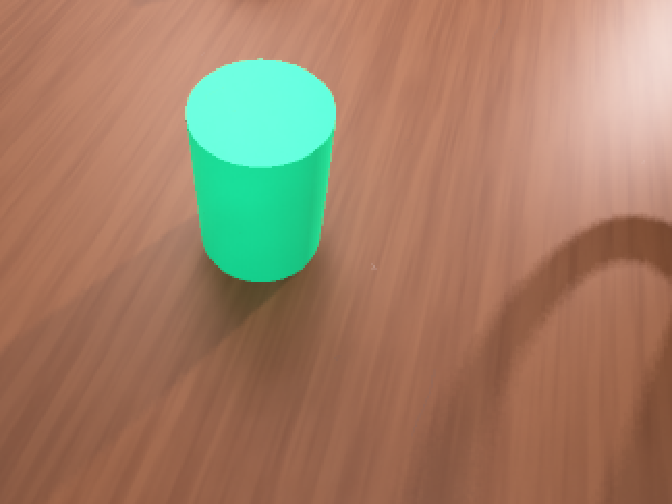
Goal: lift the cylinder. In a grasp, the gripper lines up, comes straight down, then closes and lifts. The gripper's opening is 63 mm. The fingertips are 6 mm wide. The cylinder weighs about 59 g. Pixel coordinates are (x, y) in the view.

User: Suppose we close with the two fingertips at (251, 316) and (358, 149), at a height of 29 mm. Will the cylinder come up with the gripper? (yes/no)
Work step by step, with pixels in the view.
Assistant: Way in: clear.
The fingers overlap it by 27 mm from their tips.
They meet a corner or a slope.
That's too steep for friction to hold.
Answer: no
